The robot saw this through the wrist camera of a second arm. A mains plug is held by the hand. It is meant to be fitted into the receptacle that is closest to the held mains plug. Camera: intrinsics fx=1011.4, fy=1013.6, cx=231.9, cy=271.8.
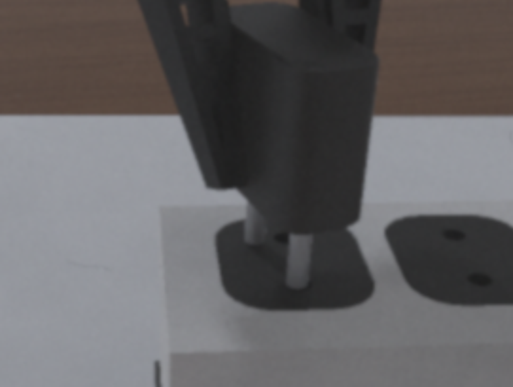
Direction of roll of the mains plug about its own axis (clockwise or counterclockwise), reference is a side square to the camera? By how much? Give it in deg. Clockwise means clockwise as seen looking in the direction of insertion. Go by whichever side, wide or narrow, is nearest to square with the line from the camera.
Counterclockwise, 29 deg
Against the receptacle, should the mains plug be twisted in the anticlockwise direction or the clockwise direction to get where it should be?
clockwise
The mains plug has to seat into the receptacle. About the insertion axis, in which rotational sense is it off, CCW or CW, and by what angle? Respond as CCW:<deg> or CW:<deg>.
CCW:20
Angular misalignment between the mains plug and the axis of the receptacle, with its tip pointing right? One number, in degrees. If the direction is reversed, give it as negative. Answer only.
-1
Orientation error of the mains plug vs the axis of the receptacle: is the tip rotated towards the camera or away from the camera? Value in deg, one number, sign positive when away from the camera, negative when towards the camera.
0
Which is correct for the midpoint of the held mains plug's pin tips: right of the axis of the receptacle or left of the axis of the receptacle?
Left
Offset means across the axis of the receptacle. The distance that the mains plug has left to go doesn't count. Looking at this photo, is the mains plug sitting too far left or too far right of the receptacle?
It's sitting too far left.
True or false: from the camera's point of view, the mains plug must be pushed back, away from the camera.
True
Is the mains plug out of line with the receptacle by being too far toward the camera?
Yes
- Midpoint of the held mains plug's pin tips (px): (274, 262)
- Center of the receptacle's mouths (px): (292, 260)
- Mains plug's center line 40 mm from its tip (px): (289, 77)
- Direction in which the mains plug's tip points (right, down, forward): [-0.05, 0.86, 0.51]
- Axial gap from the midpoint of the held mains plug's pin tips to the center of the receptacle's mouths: 0.2 mm
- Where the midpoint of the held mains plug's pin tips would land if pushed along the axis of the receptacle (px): (274, 263)
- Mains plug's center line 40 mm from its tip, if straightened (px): (285, 76)
